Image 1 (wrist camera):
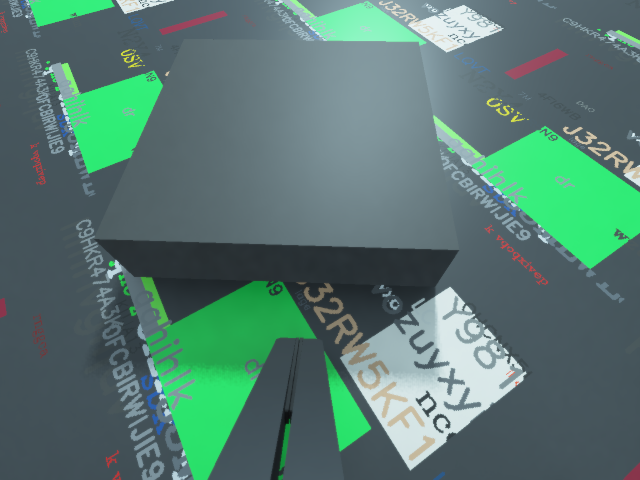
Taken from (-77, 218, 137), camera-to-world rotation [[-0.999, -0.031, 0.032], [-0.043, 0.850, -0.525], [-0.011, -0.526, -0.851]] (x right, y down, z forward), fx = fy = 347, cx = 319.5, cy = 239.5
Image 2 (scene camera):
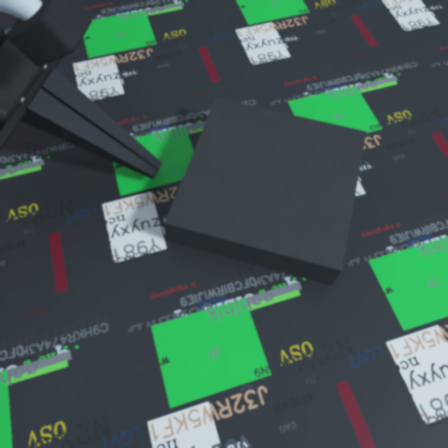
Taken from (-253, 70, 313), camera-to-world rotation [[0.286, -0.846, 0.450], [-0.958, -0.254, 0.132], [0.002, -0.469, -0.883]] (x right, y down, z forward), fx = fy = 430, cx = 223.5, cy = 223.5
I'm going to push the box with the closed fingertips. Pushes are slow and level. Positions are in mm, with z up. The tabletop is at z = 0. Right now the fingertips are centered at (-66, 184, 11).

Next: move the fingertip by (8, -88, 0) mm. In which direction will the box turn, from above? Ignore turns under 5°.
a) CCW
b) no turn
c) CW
b

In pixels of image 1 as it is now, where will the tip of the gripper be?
(296, 163)

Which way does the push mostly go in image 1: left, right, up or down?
up

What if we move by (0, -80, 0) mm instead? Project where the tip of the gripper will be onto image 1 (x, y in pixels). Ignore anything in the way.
(311, 176)
